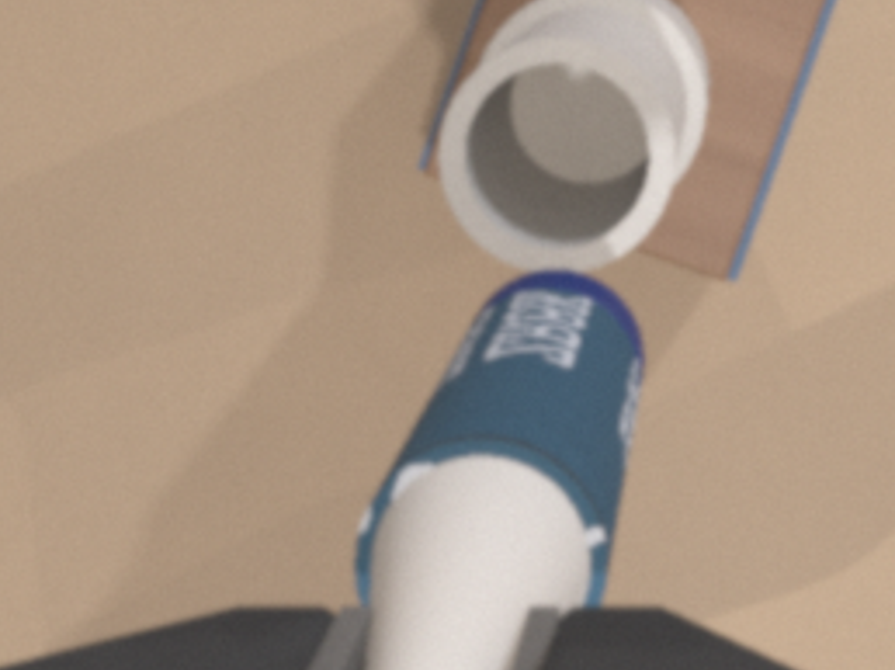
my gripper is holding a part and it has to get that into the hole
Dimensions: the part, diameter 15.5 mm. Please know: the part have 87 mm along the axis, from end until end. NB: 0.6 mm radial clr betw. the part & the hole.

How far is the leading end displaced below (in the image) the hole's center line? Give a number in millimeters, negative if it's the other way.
+16

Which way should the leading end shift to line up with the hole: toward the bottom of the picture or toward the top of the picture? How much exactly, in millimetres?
16 mm up

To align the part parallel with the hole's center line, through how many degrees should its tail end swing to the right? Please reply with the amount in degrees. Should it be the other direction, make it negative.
-0.2

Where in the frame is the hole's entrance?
x=557, y=156

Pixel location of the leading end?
x=555, y=355

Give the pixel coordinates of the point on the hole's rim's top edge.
x=557, y=63

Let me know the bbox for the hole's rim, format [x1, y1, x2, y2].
[464, 63, 650, 248]

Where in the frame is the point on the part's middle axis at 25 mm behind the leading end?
x=525, y=440

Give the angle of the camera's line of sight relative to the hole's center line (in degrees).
10.1

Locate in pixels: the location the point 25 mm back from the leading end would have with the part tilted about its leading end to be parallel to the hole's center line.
x=524, y=440
